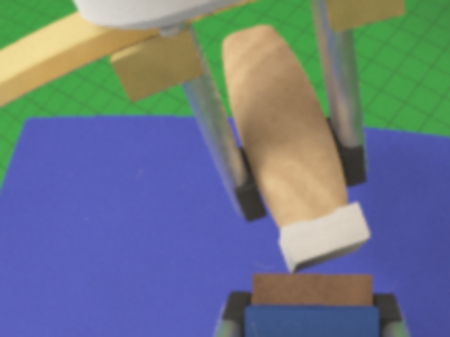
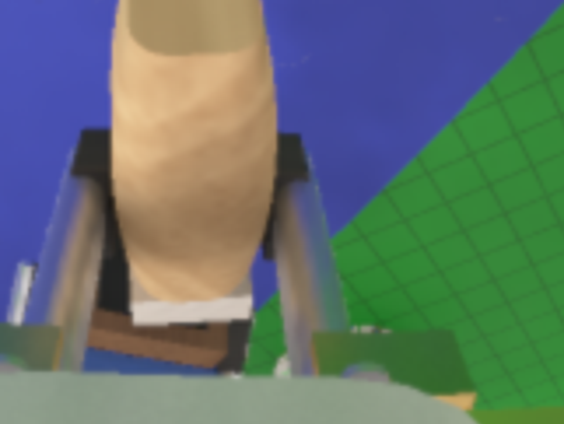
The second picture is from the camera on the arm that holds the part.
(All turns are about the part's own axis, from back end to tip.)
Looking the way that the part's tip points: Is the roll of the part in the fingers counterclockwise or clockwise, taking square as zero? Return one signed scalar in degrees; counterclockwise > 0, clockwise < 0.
5
